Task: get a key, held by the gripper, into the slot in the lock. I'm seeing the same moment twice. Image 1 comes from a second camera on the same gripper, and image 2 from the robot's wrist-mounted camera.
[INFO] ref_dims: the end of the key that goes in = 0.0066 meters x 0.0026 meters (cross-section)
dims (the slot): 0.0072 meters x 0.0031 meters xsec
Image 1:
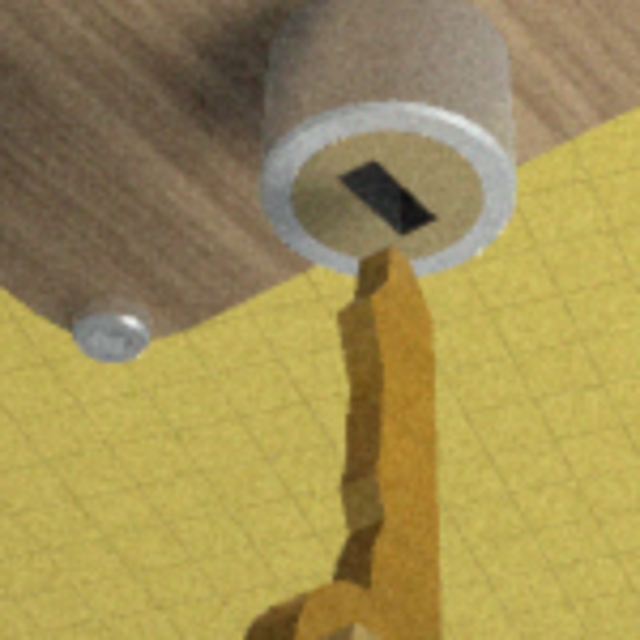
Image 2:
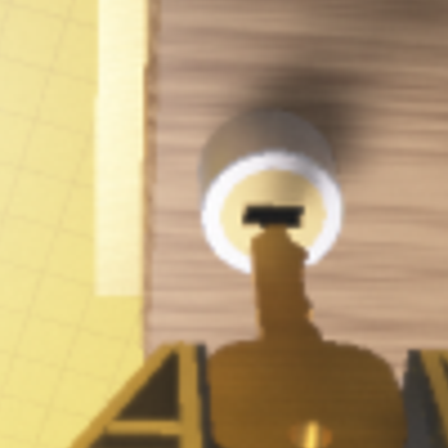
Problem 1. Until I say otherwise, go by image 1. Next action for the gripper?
It's lined up and straight, so push it straight in.
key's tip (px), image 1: [384, 261]
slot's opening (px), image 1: [387, 197]
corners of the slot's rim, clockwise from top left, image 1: [335, 177], [373, 157], [438, 218], [401, 236]
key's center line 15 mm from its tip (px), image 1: [384, 484]
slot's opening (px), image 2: [273, 216]
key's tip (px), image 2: [276, 235]
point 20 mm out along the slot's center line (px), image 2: [287, 309]
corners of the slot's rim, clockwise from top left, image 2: [243, 203], [304, 205], [302, 228], [242, 226]
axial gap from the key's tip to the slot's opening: 4.9 mm
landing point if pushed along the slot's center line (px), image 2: [273, 214]
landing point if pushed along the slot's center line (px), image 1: [385, 199]
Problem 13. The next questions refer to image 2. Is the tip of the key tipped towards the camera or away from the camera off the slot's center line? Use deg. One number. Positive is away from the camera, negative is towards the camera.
-1
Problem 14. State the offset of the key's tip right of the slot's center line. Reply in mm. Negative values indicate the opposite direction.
0.0
